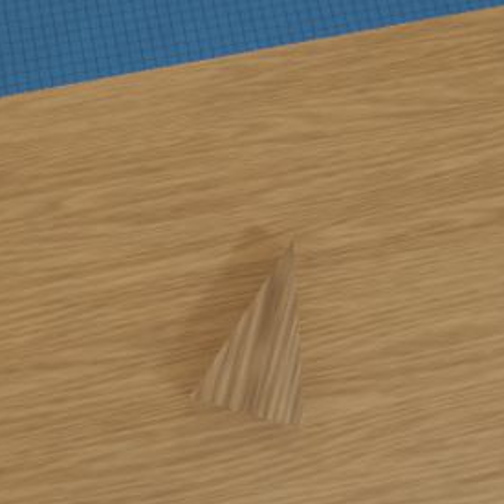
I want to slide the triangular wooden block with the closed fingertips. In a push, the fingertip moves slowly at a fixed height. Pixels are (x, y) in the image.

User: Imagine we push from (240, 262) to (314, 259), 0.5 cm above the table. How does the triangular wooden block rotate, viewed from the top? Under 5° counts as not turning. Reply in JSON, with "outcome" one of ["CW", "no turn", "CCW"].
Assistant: {"outcome": "CW"}
